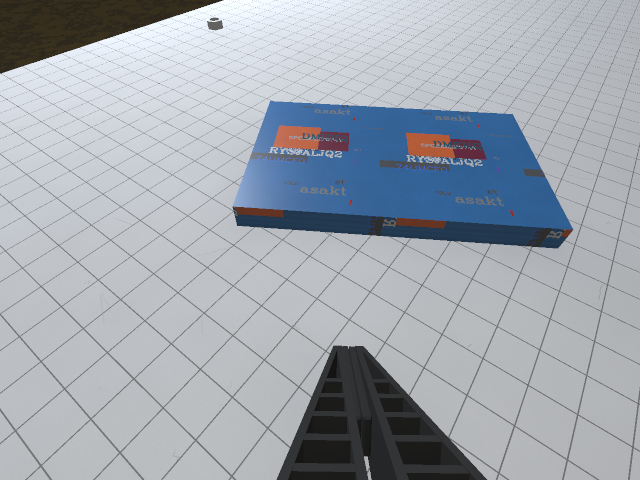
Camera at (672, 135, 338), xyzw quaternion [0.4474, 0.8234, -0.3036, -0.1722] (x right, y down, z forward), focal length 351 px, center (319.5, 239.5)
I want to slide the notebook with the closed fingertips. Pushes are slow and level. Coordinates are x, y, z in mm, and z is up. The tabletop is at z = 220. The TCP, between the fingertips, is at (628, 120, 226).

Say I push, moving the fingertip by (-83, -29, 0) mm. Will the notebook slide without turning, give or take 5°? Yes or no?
Yes
